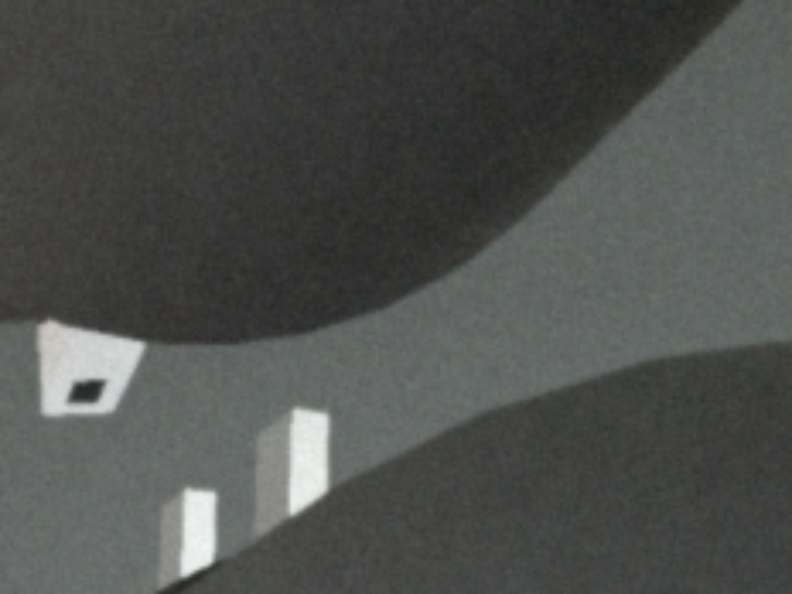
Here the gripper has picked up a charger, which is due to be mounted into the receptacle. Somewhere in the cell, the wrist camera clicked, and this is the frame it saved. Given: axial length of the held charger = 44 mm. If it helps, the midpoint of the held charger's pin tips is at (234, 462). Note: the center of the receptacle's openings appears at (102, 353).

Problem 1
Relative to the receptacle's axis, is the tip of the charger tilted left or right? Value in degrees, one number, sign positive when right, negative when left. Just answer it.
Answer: 5.2
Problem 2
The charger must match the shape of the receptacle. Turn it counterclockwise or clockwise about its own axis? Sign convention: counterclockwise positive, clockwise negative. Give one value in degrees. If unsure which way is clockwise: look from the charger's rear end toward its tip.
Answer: 11.2
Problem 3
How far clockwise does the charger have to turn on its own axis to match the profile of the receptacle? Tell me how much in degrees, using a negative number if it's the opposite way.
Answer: -11.2
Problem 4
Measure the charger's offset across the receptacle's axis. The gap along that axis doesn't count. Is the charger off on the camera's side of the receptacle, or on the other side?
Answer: the camera's side
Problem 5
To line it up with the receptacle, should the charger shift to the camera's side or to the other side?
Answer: the other side
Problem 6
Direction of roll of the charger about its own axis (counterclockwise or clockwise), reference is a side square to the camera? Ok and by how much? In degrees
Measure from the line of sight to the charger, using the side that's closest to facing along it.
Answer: Clockwise, 30.8°
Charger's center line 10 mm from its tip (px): (231, 545)
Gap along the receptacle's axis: 25.8 mm
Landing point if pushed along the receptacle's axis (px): (221, 252)
